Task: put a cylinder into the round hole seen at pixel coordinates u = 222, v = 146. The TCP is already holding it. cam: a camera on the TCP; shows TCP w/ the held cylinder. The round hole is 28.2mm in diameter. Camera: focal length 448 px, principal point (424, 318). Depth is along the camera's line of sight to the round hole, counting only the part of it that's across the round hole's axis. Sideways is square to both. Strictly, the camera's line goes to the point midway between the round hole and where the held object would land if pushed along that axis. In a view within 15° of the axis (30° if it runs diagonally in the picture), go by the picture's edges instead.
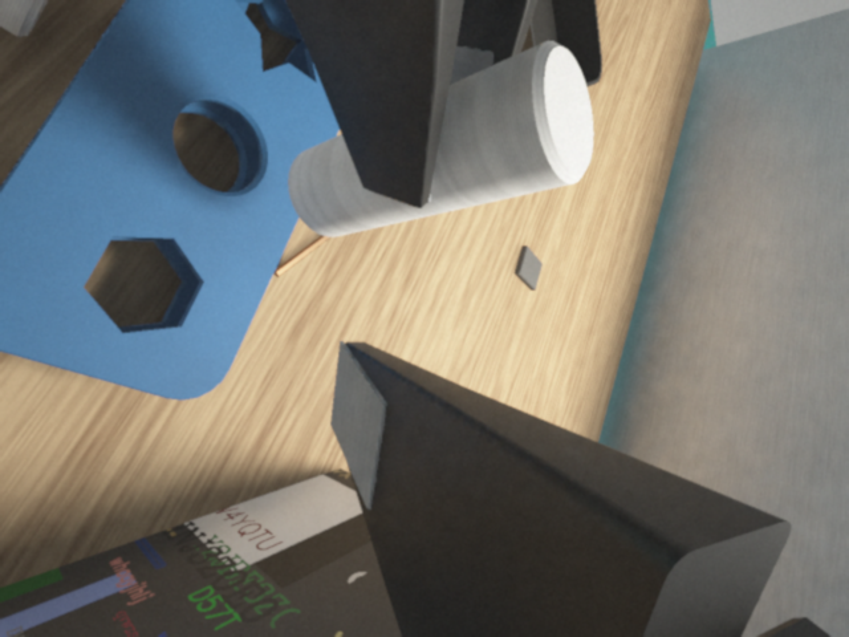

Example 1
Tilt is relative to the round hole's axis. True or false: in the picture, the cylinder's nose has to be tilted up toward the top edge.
True

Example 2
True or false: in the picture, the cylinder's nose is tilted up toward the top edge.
False

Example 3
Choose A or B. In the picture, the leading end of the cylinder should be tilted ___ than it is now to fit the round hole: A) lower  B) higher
B

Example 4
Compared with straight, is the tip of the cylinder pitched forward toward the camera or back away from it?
The tip is pitched forward toward the camera.

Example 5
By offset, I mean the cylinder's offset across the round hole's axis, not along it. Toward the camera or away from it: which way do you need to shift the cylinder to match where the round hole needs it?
Toward

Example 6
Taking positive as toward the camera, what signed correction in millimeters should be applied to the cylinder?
+10.9 mm

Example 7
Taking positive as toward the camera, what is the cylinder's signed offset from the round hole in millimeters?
-10.9 mm

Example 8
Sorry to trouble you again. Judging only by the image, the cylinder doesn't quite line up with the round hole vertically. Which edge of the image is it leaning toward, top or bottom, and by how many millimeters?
Bottom, 21.6 mm

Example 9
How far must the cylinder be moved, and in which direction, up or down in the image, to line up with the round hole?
21.6 mm up

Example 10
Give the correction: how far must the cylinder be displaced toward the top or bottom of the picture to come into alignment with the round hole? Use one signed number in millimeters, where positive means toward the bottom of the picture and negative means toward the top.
-21.6 mm
